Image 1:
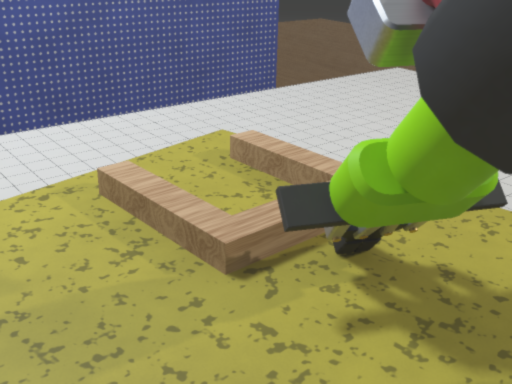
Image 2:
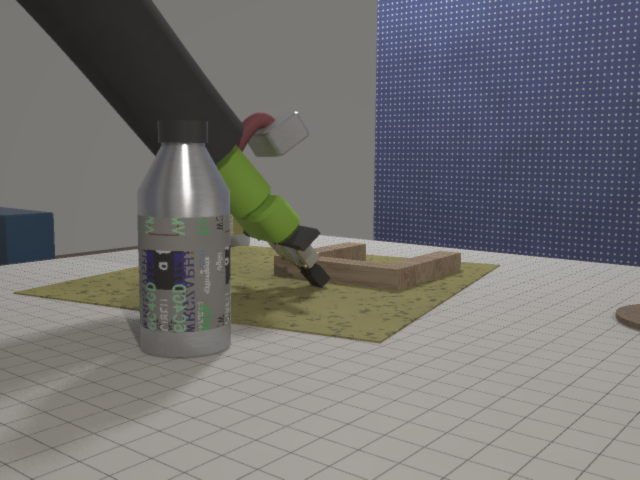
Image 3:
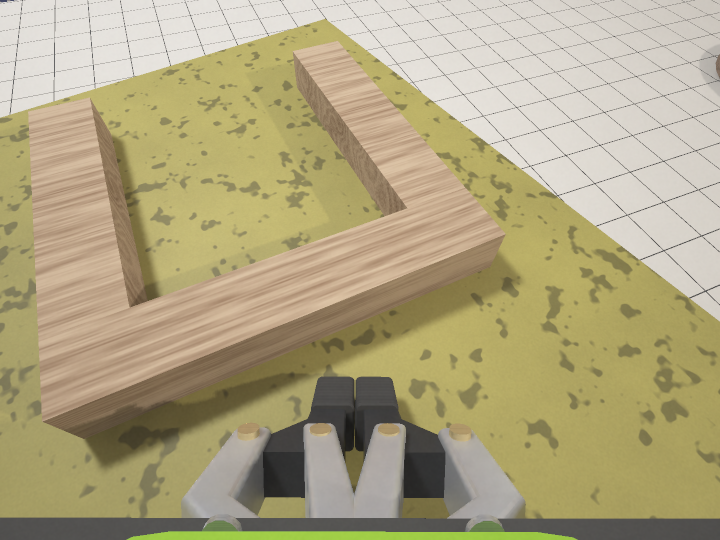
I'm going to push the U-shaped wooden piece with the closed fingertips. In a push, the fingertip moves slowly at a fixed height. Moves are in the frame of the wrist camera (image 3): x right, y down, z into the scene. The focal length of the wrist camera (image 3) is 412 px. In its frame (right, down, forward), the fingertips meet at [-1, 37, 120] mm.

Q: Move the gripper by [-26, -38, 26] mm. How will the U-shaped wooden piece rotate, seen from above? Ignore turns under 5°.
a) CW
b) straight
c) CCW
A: b

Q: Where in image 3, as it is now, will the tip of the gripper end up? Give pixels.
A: [283, 266]

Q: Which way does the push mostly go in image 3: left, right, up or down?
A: up

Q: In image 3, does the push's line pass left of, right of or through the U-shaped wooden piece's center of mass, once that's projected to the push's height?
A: Through it

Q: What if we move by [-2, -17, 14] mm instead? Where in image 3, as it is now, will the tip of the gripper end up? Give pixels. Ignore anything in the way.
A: [349, 330]
